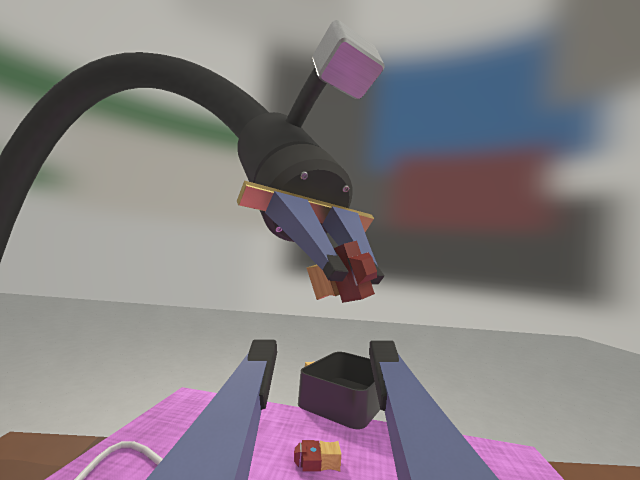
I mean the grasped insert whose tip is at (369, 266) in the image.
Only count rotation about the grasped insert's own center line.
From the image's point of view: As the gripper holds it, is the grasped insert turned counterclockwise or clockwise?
Counterclockwise
